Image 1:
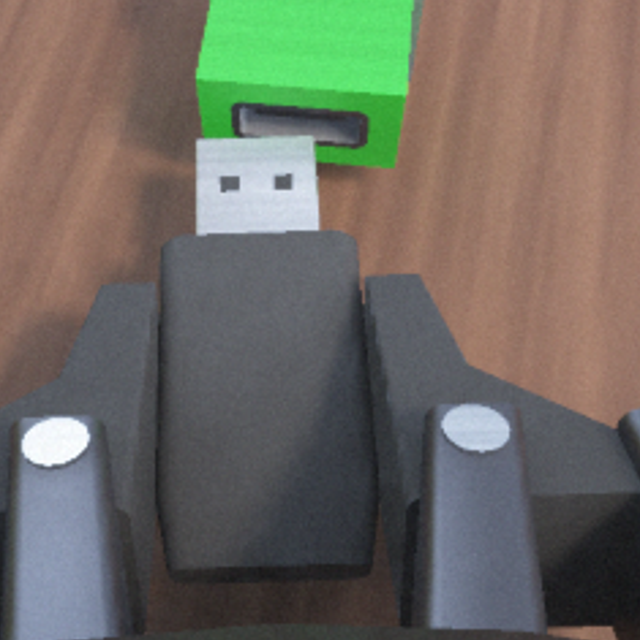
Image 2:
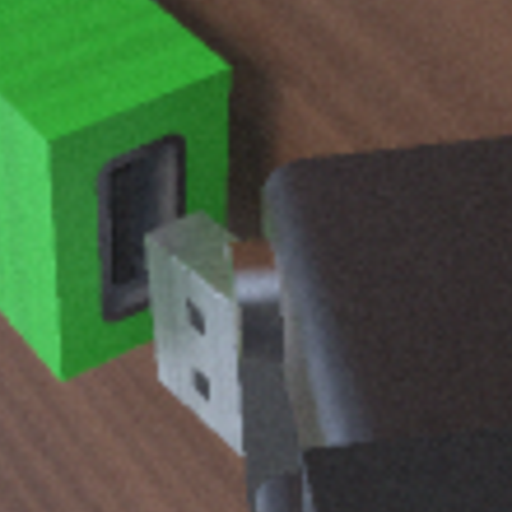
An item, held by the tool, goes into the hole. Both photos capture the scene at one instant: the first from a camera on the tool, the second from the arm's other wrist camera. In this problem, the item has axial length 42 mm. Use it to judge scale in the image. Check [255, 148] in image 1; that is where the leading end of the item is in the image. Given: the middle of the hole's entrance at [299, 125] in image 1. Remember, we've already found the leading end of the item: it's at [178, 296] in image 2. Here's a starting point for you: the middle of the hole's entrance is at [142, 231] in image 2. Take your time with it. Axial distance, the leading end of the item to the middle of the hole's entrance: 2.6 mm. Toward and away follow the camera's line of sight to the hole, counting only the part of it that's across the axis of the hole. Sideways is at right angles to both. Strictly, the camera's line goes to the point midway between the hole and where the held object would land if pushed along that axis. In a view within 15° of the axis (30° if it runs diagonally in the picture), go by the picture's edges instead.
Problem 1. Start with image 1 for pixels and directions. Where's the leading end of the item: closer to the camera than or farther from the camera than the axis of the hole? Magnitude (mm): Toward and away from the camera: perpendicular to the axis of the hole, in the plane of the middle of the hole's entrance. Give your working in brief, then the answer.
Image 1: tip at [255, 148], hole at [299, 125]
Image 2: tip at [178, 296], hole at [142, 231]
Let g be the gap along the axis, d the offset away from image 1's camera, and s the offset to the right in image 1
s ≈ -4.2 mm
In image 1 it looks 2.9 mm out along the axis: 0.82 g + 0.57 d + 0.01 s = 2.9
In image 2 it looks -1.3 mm across the axis (right is positive): 0.8 d + 0.6 s = -1.3
Solving: g = 2.5 mm, d = 1.5 mm
=> farther, 1.5 mm
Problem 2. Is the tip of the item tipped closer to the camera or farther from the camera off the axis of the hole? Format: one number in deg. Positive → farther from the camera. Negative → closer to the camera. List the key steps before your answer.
If it were straight, the item would be seen about 57° from end-on
It's seen about 56° from end-on
Its back end leans 57 - 56 = 1° closer to the camera, so its tip points farther from the camera
=> 1
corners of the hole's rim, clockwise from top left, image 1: [239, 106], [360, 117], [358, 143], [241, 133]
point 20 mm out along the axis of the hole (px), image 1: [277, 299]
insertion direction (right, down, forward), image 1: [0.13, -0.86, 0.50]
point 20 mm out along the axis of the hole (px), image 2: [335, 424]
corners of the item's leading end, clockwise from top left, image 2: [141, 232], [201, 207], [213, 355], [157, 381]
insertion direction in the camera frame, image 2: [-0.53, -0.55, 0.64]
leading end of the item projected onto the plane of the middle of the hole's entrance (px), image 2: [157, 273]
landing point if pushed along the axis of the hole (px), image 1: [258, 128]
